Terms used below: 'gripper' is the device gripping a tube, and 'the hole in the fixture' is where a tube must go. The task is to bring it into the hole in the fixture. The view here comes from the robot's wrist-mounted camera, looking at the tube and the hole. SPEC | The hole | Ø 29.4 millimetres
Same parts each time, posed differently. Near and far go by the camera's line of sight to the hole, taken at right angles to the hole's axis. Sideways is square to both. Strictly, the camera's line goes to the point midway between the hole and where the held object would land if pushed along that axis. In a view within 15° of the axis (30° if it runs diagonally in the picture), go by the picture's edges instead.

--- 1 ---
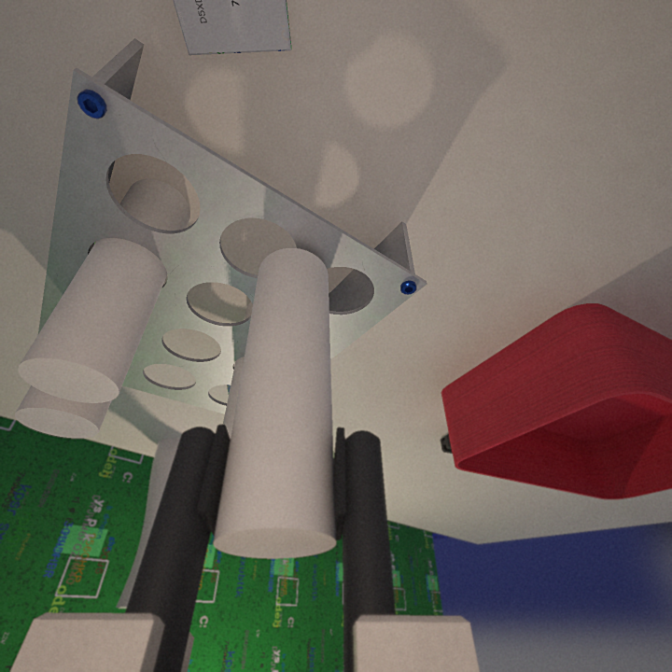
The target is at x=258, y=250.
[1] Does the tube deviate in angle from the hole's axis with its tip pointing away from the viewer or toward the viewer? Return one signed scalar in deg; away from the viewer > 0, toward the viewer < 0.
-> 5
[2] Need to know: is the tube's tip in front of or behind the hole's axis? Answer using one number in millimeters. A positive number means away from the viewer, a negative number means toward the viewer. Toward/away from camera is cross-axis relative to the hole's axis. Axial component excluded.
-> 7
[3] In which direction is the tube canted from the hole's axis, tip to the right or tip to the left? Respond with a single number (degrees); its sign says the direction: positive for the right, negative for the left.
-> -1
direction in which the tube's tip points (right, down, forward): [-0.03, -0.75, 0.67]

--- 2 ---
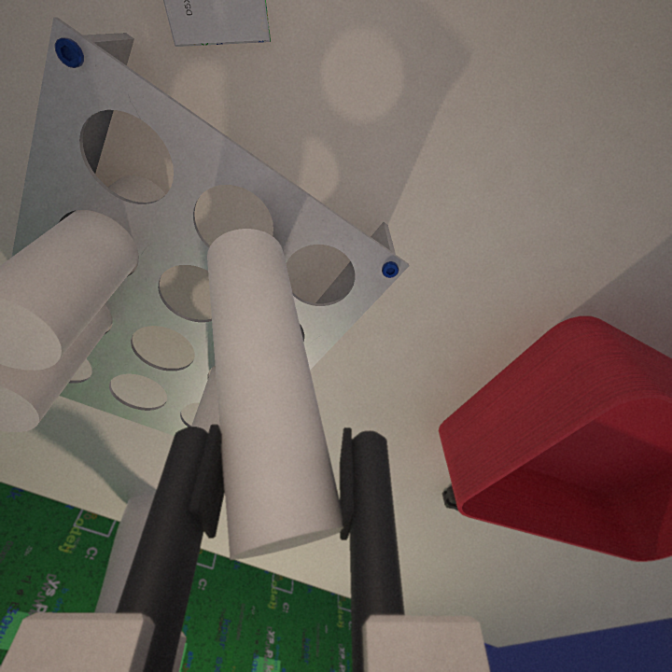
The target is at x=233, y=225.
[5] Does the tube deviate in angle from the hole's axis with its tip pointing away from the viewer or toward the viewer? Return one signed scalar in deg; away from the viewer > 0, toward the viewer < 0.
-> -8
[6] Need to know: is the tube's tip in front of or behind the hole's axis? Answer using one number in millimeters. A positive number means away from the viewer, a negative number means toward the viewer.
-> 6
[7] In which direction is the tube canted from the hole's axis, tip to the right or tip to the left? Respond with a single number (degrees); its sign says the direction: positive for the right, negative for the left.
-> -20
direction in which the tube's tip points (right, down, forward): [-0.23, -0.82, 0.52]

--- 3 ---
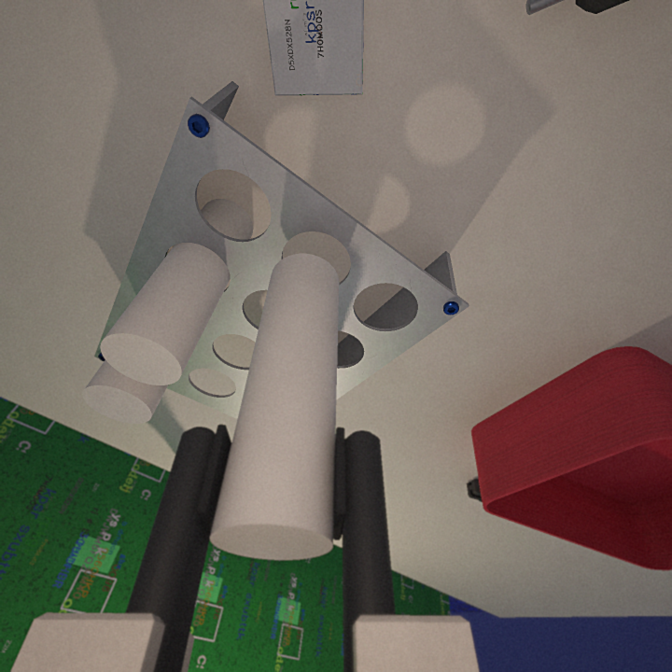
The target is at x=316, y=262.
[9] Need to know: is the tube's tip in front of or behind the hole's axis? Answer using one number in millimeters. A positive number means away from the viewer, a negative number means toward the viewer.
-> 3
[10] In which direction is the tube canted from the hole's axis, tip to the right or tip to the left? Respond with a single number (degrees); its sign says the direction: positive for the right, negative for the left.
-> -5
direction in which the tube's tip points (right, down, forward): [0.02, -0.72, 0.69]

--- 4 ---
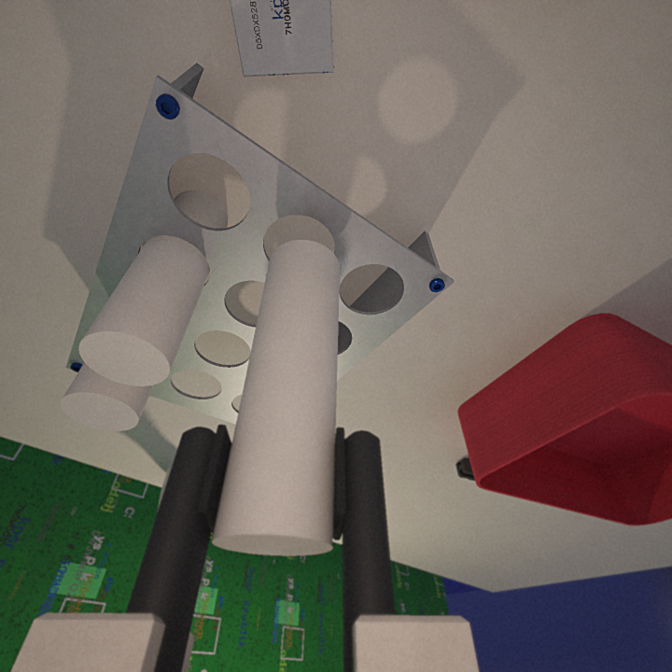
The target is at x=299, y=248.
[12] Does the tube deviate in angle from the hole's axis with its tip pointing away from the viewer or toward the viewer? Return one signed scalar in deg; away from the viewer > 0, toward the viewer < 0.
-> -6
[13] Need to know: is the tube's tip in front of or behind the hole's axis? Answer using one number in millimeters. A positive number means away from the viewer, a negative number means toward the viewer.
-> 1
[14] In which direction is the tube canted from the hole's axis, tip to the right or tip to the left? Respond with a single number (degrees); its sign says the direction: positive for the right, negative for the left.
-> 0
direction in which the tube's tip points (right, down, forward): [0.02, -0.78, 0.62]

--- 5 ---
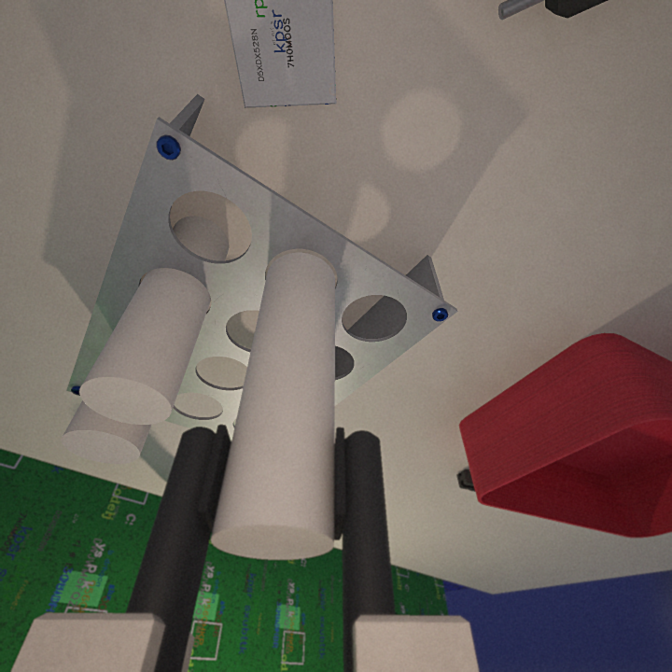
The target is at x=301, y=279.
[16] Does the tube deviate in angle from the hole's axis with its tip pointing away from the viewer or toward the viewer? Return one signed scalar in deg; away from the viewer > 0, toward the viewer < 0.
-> 0
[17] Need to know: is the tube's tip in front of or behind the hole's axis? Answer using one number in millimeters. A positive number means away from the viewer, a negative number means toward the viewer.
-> 0
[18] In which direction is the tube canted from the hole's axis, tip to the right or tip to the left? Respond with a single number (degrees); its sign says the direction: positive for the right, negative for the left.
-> 0
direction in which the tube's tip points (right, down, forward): [0.00, -0.72, 0.69]

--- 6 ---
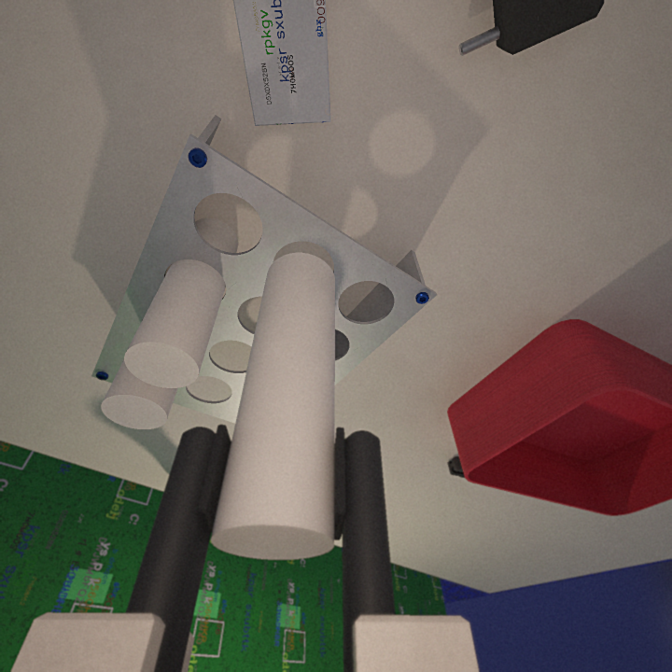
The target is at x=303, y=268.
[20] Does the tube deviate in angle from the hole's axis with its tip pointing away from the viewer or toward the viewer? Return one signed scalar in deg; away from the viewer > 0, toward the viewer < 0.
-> -2
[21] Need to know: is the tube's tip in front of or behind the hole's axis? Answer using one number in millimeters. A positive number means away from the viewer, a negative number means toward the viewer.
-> -12
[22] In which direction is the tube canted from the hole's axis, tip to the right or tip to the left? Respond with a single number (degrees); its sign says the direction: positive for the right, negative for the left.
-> 1
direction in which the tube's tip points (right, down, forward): [0.00, -0.72, 0.69]

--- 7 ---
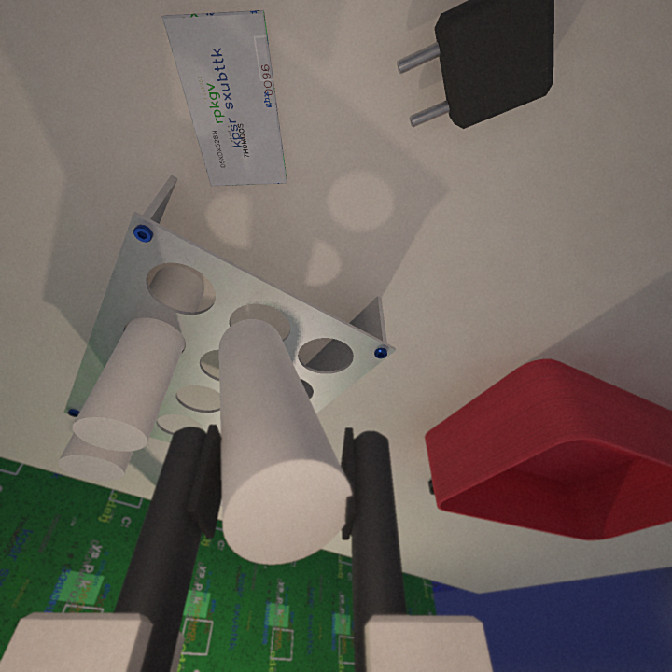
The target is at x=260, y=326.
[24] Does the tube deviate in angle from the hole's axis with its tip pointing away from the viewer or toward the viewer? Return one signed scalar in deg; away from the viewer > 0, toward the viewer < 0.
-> 29
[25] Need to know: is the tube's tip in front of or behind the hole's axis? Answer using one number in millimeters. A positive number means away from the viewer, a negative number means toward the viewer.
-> -3
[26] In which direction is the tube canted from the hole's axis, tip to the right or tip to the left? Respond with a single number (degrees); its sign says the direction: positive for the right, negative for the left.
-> -9
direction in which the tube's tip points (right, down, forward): [-0.29, -0.34, 0.90]
